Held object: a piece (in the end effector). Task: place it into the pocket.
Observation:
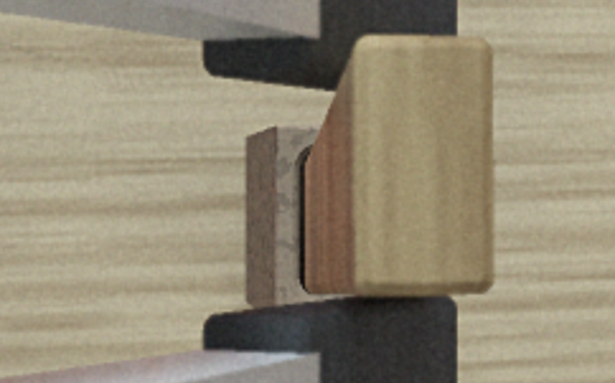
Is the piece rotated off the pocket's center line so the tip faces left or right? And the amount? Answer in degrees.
right, 6°
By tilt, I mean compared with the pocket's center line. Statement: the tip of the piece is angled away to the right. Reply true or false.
true
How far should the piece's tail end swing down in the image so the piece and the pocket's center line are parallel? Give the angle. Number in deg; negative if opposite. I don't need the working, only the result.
3
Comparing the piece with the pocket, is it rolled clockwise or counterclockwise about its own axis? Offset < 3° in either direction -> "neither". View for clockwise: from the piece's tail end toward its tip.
neither
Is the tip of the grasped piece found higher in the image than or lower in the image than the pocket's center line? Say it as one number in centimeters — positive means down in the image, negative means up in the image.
-0.01
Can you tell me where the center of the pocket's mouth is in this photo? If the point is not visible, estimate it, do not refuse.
(346, 223)
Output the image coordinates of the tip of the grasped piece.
(340, 226)
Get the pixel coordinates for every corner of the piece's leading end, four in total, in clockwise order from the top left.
(311, 166), (369, 166), (370, 286), (311, 287)
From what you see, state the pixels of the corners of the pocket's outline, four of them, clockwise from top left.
(299, 148), (393, 149), (393, 298), (299, 299)
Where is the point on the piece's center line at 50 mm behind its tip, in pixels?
(374, 201)
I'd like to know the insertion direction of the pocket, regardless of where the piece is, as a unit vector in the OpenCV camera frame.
[-0.23, 0.00, 0.97]
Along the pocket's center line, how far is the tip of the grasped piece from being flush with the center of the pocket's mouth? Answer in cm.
Hard to tell when looking along the axis: about 1.10 to 3.30 cm. A look from the side would help.
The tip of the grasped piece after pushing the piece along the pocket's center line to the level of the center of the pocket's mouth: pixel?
(315, 223)
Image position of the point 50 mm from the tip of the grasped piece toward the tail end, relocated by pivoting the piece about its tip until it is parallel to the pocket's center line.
(434, 237)
